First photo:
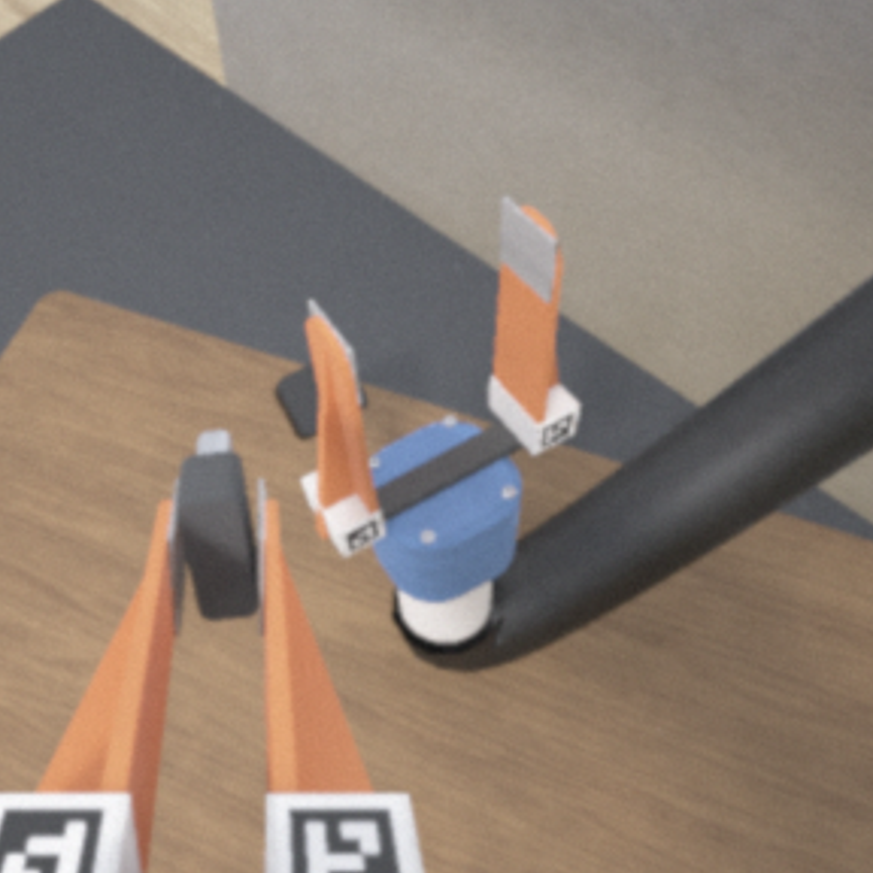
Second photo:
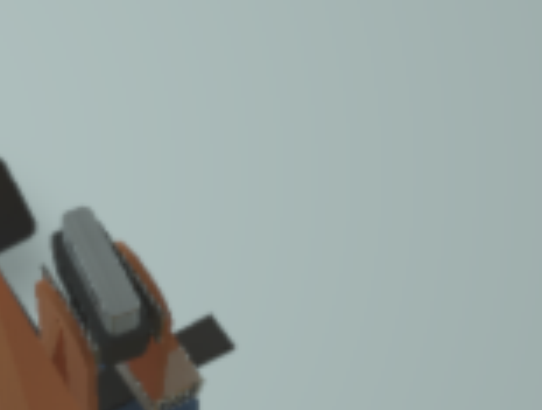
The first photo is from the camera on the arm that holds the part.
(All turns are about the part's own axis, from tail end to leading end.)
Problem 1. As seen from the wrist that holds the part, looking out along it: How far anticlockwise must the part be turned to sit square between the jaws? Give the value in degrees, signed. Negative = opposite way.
-8

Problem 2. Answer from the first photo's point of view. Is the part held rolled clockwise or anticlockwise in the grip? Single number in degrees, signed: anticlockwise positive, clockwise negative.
8

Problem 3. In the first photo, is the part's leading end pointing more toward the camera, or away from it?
away
